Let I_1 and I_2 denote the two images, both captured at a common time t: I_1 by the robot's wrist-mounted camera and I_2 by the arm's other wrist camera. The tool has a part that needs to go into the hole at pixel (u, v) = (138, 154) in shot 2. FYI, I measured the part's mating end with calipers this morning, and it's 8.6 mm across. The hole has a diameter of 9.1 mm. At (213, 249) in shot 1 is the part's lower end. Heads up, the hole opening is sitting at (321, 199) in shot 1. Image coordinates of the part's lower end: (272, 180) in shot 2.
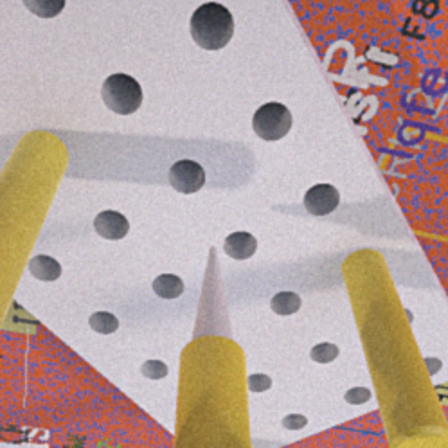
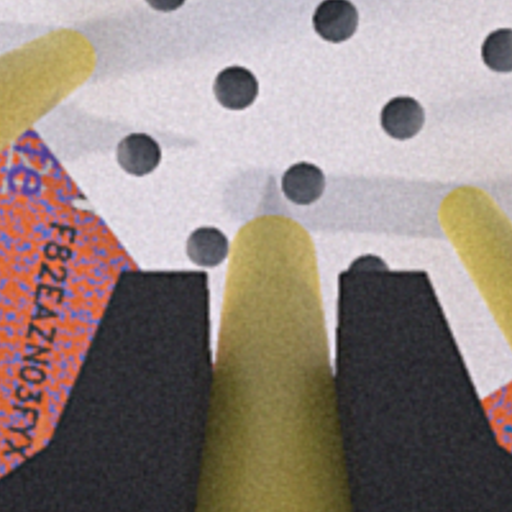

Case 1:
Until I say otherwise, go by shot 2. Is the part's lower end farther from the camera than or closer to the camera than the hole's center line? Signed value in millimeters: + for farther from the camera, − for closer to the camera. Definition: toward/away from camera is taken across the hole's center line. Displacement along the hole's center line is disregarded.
-8.6
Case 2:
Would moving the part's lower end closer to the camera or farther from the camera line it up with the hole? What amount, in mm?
farther, 8.6 mm
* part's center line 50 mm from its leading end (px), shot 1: (212, 430)
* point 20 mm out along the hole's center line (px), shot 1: (334, 245)
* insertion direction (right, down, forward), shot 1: [0.00, -0.66, 0.75]
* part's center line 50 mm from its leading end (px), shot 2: (272, 309)
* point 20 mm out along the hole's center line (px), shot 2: (120, 184)
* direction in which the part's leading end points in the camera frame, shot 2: [0.00, -0.18, 0.98]
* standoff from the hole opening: 20.4 mm
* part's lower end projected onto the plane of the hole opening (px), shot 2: (272, 149)
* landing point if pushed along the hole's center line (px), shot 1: (213, 203)
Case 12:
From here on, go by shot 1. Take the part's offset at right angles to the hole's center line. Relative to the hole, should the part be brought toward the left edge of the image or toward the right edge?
It should be brought toward the right edge.
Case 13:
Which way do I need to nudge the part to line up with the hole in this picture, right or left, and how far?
Right, 26.4 mm
